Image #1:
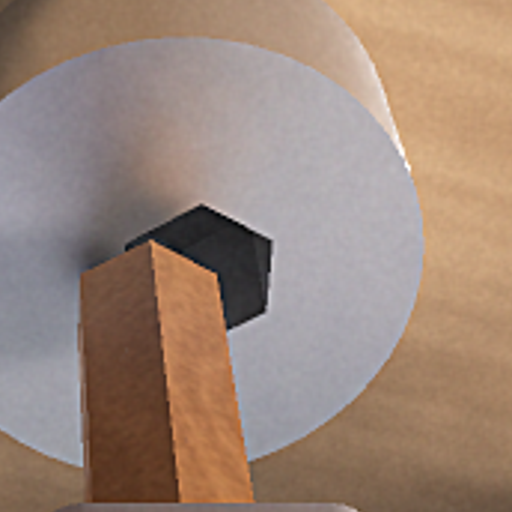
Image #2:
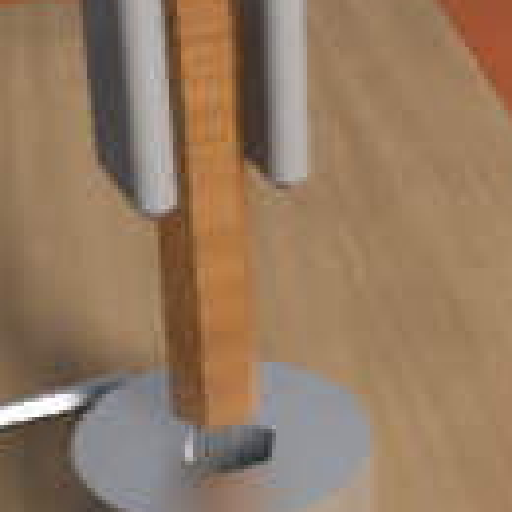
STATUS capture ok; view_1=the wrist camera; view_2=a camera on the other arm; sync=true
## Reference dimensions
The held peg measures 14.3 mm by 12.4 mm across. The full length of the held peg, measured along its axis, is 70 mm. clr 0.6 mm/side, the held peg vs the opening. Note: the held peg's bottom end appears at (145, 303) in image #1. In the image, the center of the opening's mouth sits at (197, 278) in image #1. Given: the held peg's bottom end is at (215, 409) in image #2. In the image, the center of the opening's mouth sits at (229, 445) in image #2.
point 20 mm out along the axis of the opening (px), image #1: (213, 409)
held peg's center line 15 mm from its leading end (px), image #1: (155, 404)
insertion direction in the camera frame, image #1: [0.02, -0.69, 0.72]
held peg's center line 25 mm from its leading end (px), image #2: (206, 270)
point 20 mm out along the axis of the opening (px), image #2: (223, 335)
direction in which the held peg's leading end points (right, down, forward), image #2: [0.06, 0.82, 0.56]
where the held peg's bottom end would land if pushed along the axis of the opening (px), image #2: (216, 429)
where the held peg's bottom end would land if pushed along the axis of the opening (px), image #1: (143, 280)
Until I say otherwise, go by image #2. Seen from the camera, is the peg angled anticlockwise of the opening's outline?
No
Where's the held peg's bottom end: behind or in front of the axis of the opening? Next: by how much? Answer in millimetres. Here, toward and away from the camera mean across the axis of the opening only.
5 mm behind
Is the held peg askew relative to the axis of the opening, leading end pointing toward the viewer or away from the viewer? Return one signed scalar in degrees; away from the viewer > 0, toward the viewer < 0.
1
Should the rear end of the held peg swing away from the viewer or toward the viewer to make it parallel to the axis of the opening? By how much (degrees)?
1° away
